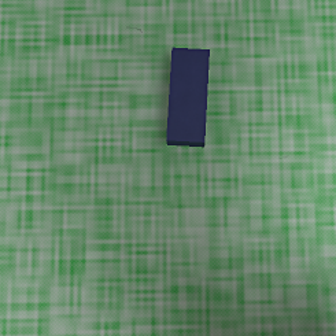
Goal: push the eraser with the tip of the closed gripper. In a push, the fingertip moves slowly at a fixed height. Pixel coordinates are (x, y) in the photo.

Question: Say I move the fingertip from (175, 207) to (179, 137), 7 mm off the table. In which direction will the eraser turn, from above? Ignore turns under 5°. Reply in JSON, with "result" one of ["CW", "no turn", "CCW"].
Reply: {"result": "no turn"}
